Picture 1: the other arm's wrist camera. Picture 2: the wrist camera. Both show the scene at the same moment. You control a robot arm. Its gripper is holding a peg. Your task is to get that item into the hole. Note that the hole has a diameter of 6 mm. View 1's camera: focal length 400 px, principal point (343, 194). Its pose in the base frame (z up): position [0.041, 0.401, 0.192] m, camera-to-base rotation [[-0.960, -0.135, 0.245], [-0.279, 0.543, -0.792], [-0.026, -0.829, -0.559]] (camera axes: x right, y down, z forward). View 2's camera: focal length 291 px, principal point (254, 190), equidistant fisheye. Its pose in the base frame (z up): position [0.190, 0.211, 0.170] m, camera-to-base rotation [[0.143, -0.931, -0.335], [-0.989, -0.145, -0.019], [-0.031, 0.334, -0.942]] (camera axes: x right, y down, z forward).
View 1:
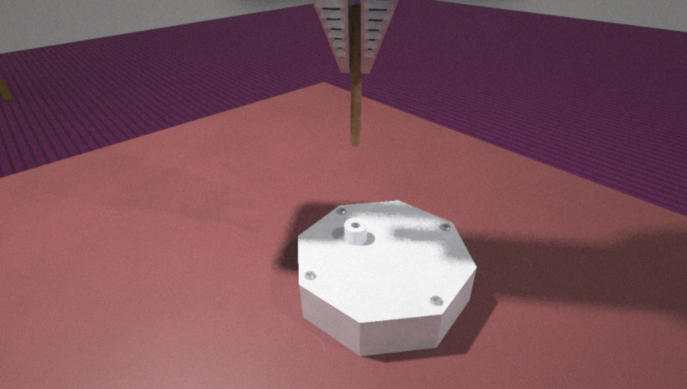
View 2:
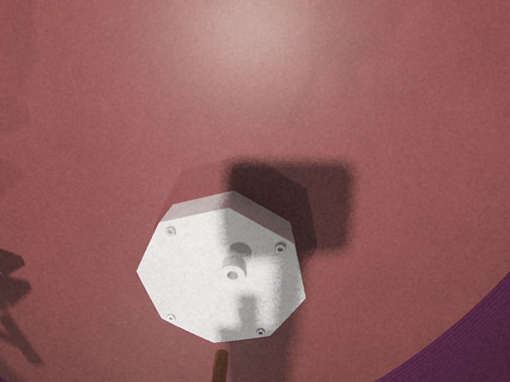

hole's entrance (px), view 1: (355, 224)
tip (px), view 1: (355, 145)
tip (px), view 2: (221, 351)
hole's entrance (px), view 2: (232, 275)
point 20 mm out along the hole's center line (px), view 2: (228, 299)
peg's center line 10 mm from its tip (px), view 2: (219, 370)
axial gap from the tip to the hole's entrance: 54.4 mm
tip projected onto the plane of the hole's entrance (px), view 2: (233, 276)
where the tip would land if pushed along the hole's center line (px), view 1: (356, 223)
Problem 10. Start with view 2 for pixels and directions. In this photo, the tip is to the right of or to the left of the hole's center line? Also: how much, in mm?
0.8 mm right
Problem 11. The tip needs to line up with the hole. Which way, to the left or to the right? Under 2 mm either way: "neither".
neither
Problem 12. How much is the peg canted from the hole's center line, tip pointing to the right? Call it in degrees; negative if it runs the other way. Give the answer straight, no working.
-2
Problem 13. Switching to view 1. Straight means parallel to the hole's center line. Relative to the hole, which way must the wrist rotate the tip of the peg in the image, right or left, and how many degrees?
Right, 2 degrees
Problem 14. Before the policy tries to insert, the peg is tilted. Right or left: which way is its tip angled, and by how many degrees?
Left, 2 degrees
